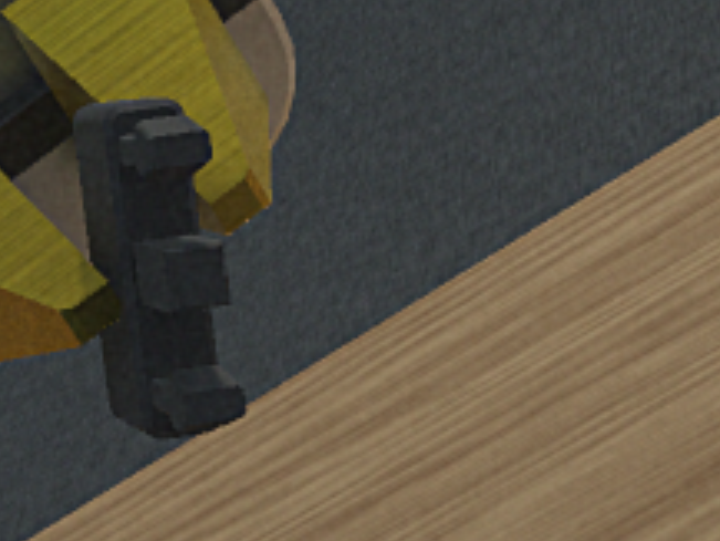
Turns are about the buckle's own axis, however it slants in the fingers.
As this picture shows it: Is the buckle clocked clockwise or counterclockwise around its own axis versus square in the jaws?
Clockwise
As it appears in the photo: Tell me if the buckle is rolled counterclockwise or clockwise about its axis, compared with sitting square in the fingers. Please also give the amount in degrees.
28.6 degrees clockwise
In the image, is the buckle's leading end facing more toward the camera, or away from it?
Toward
